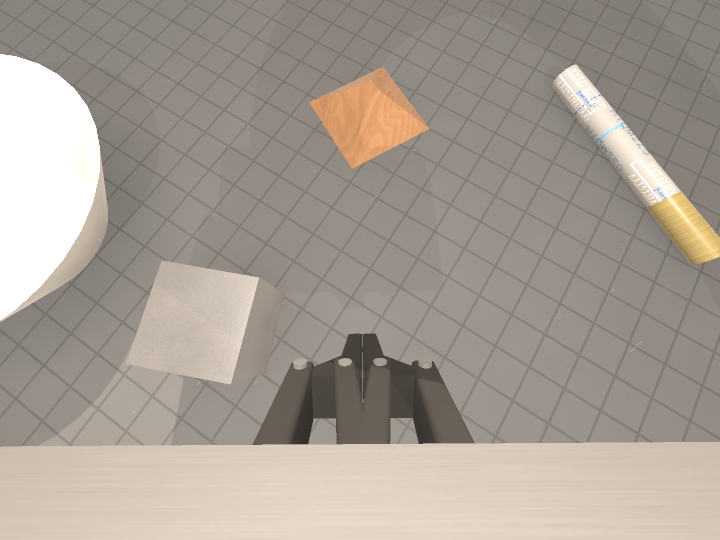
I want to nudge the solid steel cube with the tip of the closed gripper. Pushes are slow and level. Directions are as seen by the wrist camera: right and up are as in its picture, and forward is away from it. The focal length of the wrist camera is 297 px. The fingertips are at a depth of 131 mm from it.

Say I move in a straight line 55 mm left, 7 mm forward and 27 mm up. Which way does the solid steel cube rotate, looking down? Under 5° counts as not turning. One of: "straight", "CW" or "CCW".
CCW
